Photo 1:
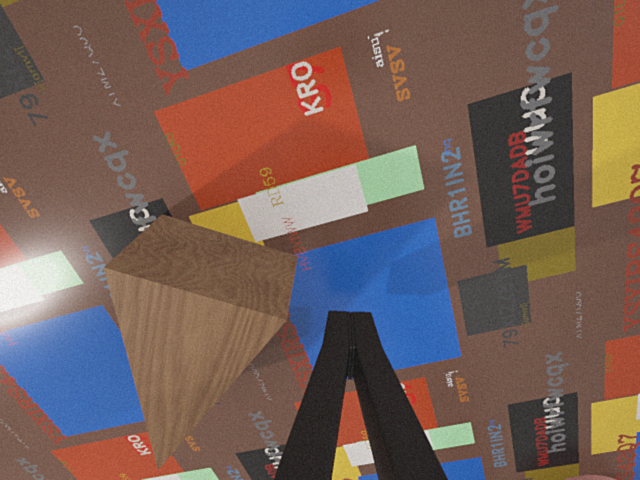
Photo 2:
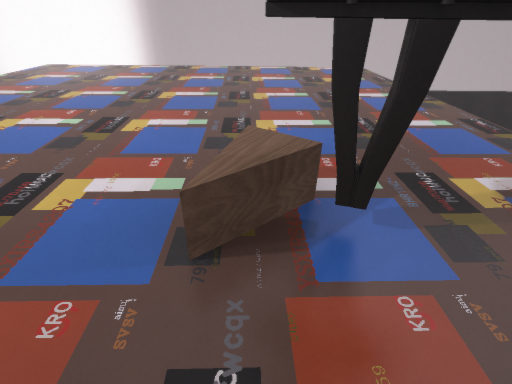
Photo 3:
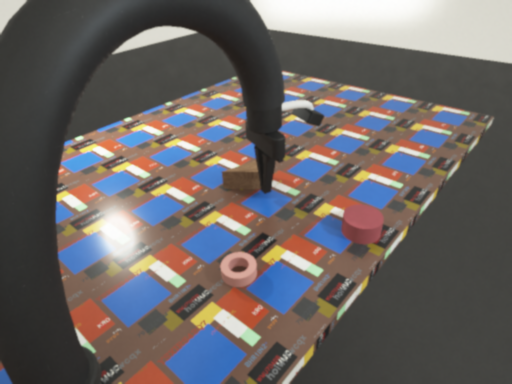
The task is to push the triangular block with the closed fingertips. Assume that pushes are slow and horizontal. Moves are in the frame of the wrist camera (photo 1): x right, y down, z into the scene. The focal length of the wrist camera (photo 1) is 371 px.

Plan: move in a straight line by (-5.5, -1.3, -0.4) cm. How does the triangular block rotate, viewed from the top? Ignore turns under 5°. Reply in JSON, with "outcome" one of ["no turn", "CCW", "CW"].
{"outcome": "CCW"}

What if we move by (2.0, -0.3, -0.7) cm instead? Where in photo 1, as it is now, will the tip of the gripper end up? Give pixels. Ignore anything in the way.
(402, 322)

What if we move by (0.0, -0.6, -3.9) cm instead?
(358, 338)

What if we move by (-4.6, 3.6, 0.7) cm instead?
(238, 407)
